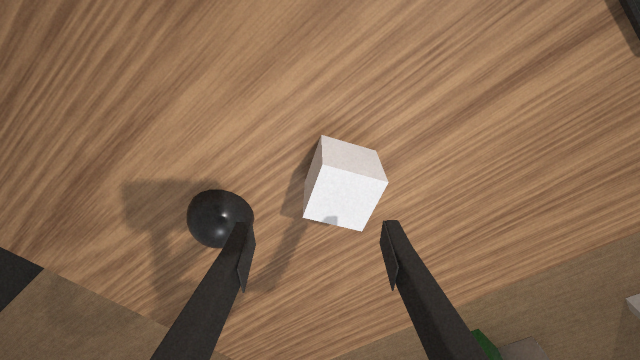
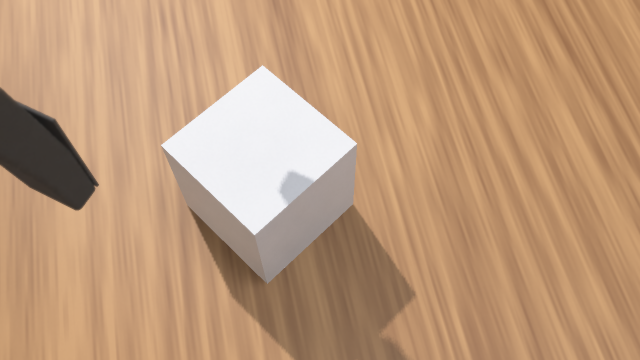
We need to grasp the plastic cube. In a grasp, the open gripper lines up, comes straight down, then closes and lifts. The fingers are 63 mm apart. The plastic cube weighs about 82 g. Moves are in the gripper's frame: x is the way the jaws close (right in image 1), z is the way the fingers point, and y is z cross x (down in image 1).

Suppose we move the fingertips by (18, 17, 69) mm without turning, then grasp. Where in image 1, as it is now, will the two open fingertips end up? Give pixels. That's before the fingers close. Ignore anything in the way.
(298, 184) and (384, 183)

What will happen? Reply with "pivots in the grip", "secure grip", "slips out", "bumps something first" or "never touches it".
secure grip

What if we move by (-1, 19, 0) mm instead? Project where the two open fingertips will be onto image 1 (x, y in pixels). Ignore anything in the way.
(256, 259) and (374, 257)

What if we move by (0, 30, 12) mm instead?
(264, 257) and (371, 255)

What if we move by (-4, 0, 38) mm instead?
(258, 189) and (361, 188)

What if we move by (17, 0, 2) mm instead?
(289, 230) and (414, 228)

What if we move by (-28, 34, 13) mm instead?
(217, 260) and (323, 259)

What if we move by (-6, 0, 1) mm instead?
(241, 231) and (367, 230)

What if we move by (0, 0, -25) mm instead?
(243, 274) and (392, 272)
